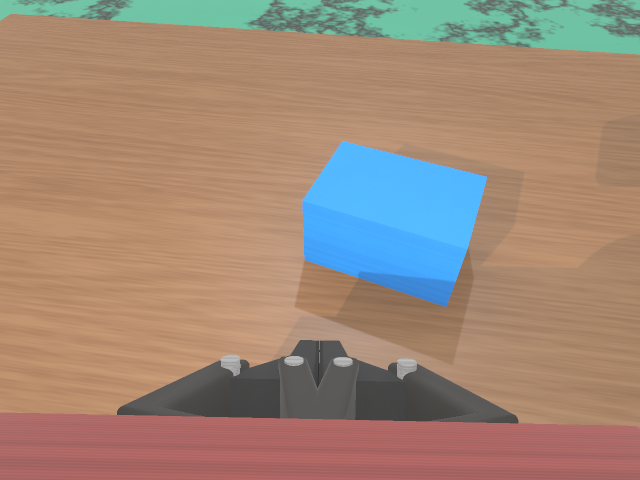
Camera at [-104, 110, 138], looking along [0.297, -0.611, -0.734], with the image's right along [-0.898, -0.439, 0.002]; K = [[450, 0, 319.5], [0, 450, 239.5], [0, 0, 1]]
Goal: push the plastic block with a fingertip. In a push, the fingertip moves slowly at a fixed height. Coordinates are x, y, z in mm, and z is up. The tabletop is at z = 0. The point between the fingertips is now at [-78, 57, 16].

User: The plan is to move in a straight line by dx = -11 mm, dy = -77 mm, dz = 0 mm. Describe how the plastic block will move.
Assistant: It slides, and turns counterclockwise by about 45° (seen from above).

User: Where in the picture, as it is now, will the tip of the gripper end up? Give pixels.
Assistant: [432, 216]

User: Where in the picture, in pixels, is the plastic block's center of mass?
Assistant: [392, 220]
